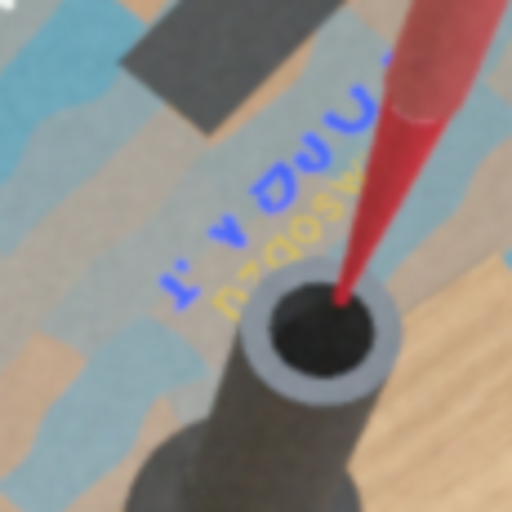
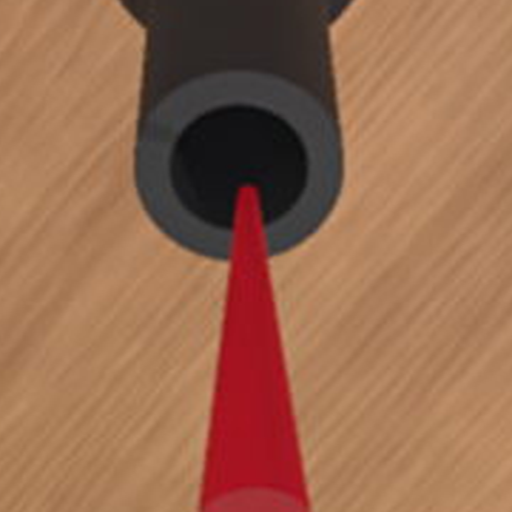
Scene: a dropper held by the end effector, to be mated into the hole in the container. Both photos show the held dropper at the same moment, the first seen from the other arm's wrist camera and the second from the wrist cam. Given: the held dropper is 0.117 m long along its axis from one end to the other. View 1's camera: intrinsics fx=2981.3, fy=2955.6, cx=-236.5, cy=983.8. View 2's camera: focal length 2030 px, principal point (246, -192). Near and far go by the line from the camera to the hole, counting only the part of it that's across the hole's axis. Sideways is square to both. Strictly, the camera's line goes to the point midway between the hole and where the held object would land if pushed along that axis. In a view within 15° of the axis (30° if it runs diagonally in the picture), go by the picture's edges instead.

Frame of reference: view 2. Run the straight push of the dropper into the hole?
Yes. It's lined up and straight, so guide it straight in.
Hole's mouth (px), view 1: (321, 330)
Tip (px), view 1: (340, 298)
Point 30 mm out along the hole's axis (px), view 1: (373, 198)
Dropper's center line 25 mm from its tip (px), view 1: (385, 185)
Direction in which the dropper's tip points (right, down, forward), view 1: [0.01, 0.23, 0.97]
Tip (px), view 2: (247, 194)
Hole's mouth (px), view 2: (239, 168)
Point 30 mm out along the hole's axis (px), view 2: (241, 365)
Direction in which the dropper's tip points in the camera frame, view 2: [-0.01, -0.29, 0.96]
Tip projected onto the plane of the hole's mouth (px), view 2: (246, 158)
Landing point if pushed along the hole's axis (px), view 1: (329, 324)
